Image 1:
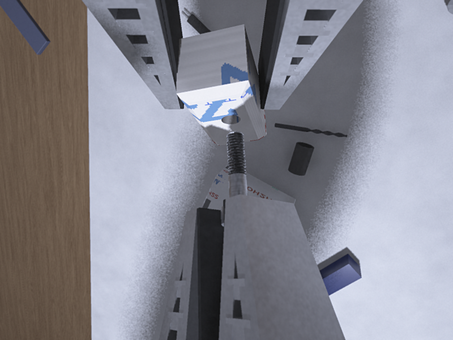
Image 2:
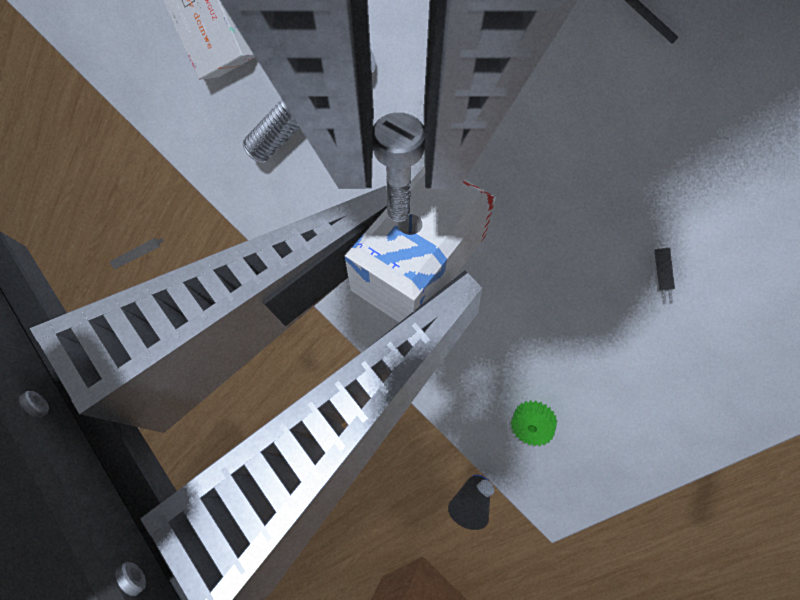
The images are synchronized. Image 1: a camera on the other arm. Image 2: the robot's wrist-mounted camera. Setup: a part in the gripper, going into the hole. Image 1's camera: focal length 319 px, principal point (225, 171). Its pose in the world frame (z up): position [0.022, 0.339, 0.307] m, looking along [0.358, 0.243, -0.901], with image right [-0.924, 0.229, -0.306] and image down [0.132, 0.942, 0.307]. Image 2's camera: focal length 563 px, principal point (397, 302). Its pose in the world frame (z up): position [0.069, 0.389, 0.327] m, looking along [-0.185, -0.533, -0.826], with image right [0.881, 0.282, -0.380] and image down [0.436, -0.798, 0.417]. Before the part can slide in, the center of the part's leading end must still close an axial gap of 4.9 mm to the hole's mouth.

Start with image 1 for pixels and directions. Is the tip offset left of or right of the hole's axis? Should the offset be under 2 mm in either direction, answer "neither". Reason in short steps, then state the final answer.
Tip at (235, 134), hole at (230, 119)
Gap along the axis ≈ 4.9 mm
Pushed straight in, it lands at (234, 115)
Its miss has a component of 3.4 px right
Scale that way ≈ 4.32 px/mm
Offset = 3.4 / 4.32 = 0.8 mm
=> neither
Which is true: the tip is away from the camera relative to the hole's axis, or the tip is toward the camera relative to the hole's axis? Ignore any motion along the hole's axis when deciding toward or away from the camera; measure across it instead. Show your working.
Image 1: tip at (235, 134), hole at (230, 119)
Image 2: tip at (398, 212), hole at (410, 224)
Let g be the gap along the axis, d the offset away from image 1's camera, and s the offset to the right in image 1
s ≈ 0.8 mm
In image 1 it looks 3.3 mm out along the axis: 0.89 g + 0.46 d = 3.3
In image 2 it looks -2.1 mm across the axis (right is positive): 0.72 d - 0.7 s = -2.1
Solving: g = 4.8 mm, d = -2.1 mm
=> Toward
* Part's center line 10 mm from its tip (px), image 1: (237, 177)
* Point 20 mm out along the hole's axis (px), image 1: (235, 203)
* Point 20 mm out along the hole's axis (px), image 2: (412, 150)
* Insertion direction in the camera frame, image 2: [0.00, 0.44, 0.90]
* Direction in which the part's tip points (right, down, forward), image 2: [0.00, 0.44, 0.90]
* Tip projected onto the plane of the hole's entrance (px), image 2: (398, 228)
